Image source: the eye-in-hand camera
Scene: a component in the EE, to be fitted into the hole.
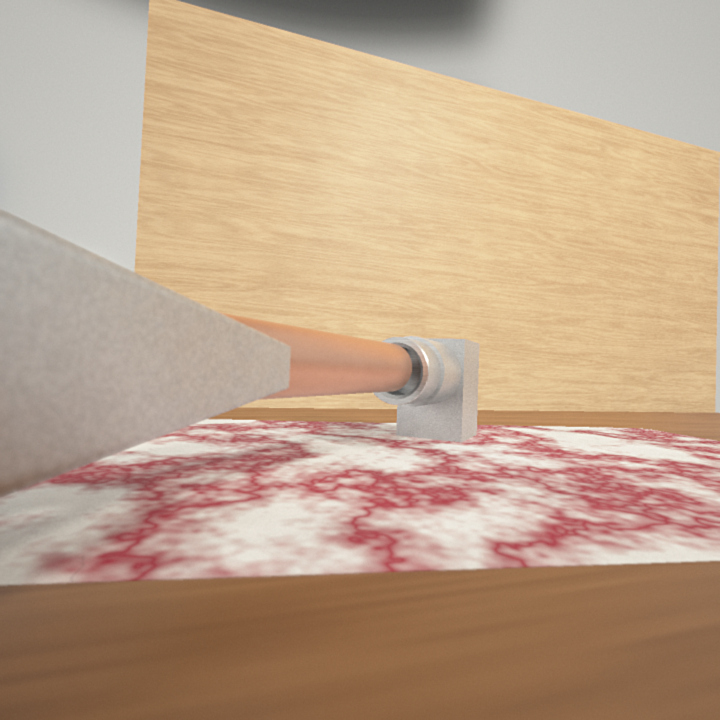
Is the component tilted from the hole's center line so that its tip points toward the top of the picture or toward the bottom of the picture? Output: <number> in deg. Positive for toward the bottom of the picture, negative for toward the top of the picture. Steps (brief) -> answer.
Tip at (389, 367)
50 mm back along its center line: (339, 364)
If it were straight, that would be at (339, 364)
The difference has a component of 0.0 px toward the bottom of the picture
At about 2.54 px/mm, that's 0.0 / 2.54 = 0.0 mm
Its rear end leans asin(0.0 / 50) = 0° that way
So: 0
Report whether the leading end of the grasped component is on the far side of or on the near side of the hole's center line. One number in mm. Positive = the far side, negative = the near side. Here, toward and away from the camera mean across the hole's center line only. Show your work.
Tip at (389, 367), hole at (396, 370)
Gap along the axis ≈ 7.0 mm
Pushed straight in, it lands at (394, 367)
Its miss has a component of 1.4 px to the far side
Scale that way ≈ 1.84 px/mm
Offset = 1.4 / 1.84 = 0.8 mm
So: 0.8
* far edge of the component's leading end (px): (367, 366)
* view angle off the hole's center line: 22°
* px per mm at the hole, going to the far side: 1.8
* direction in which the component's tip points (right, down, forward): [0.45, 0.04, 0.89]
